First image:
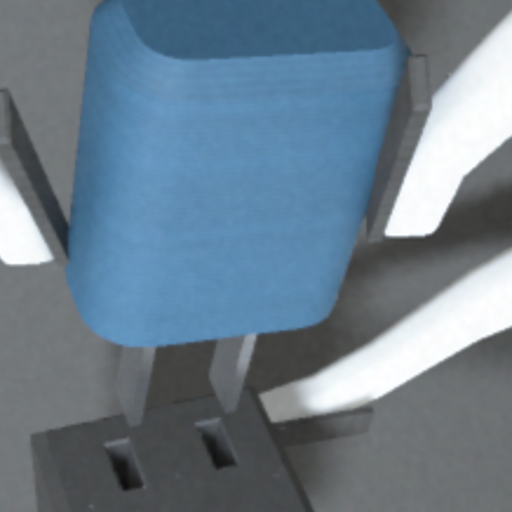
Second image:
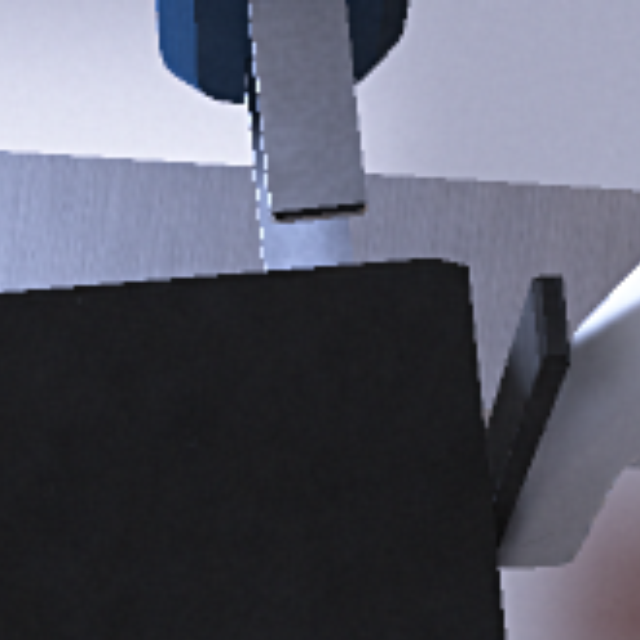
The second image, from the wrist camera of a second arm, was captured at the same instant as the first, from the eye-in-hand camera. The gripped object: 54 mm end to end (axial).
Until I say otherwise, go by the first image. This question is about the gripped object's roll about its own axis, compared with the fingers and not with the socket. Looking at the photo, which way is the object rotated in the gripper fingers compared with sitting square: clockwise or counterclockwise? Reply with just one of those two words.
counterclockwise

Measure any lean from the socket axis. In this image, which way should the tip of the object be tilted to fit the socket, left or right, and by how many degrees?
Right, 7.0 degrees

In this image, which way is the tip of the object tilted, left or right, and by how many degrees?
Left, 7.0 degrees

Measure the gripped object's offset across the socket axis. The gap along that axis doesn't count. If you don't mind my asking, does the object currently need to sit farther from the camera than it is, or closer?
closer
